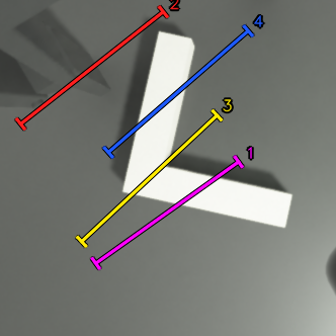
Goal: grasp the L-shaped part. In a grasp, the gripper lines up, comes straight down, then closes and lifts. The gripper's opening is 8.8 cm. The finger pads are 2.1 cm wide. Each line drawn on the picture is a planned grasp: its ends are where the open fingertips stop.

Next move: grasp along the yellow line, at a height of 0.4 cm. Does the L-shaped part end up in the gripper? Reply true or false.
true
